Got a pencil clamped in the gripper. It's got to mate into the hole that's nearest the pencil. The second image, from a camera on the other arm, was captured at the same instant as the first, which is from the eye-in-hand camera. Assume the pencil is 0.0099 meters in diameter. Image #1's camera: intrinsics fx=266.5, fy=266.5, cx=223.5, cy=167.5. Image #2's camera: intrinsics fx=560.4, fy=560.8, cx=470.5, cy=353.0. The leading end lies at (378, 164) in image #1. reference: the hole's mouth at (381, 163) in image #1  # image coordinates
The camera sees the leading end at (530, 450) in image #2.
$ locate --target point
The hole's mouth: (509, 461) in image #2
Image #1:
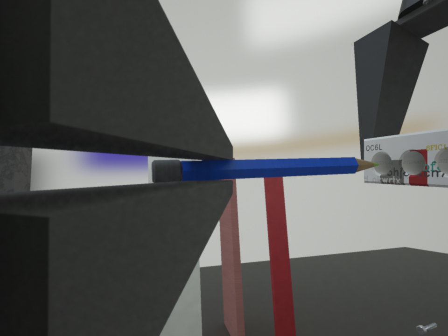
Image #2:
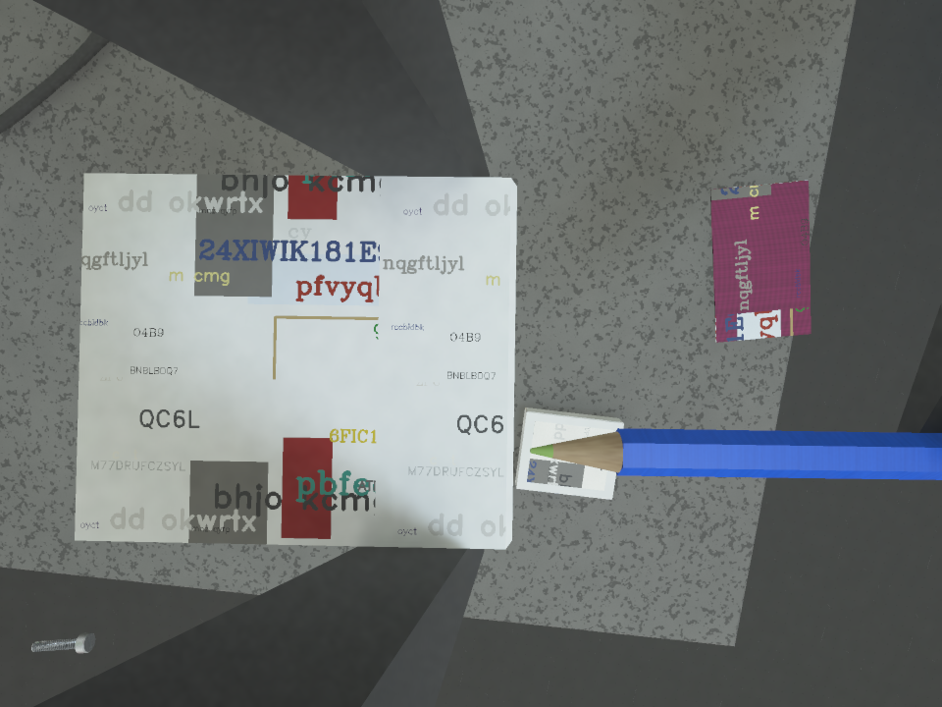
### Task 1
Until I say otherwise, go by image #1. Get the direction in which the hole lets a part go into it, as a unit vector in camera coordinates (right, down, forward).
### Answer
[0.95, 0.01, 0.30]
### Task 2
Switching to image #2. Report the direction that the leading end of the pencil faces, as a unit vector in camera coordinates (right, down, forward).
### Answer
[-1.00, -0.02, -0.02]
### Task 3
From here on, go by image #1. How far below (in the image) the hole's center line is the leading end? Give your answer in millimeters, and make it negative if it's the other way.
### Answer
0
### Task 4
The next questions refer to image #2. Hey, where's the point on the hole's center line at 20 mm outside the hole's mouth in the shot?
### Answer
(604, 463)
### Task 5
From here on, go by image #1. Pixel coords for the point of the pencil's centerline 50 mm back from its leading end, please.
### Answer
(299, 167)
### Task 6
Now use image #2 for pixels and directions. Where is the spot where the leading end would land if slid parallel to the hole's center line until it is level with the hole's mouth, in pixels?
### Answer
(509, 450)
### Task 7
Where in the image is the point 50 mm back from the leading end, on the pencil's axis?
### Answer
(765, 454)
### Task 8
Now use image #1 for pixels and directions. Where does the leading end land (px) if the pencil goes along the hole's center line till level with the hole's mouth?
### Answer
(384, 164)
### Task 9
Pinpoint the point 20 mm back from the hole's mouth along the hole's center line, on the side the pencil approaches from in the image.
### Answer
(352, 163)
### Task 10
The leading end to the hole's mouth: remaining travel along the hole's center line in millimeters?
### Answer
4 mm
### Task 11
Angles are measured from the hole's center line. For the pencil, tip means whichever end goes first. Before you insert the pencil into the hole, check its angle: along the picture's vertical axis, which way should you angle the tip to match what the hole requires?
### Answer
Down
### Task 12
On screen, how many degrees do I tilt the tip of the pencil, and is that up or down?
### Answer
2°, down
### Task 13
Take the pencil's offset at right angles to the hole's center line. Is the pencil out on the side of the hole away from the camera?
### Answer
No
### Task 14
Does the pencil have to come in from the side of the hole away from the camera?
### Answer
No
